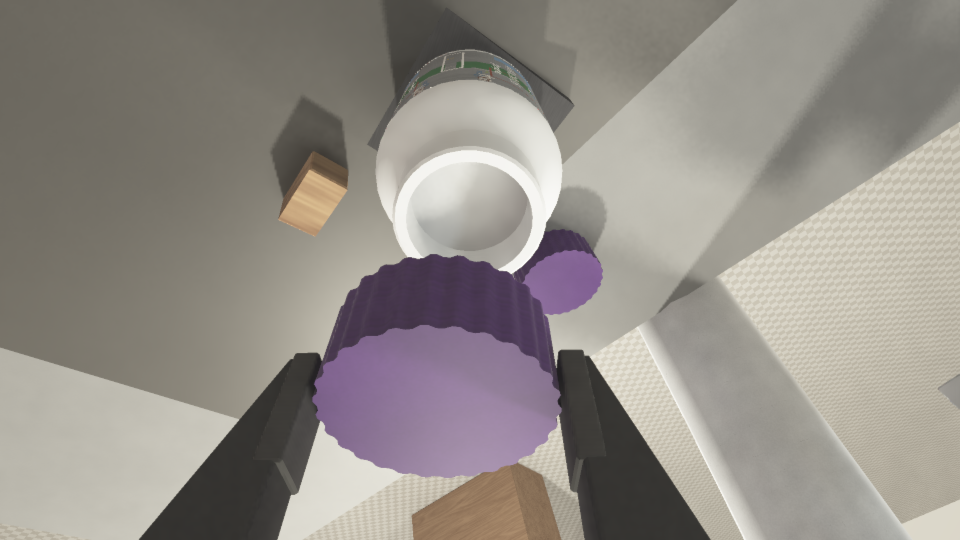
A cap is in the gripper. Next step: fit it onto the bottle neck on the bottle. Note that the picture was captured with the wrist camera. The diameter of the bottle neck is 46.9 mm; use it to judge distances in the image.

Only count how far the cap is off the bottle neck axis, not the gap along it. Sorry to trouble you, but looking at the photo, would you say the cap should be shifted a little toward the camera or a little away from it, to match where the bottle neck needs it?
toward
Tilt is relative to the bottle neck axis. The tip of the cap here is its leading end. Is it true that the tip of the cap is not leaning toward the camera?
No
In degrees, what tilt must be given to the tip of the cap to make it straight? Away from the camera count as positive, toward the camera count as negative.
+5.1°
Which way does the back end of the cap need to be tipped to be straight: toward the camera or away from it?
The back end needs to be tipped toward the camera.
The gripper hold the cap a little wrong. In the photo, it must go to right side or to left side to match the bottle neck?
Right side
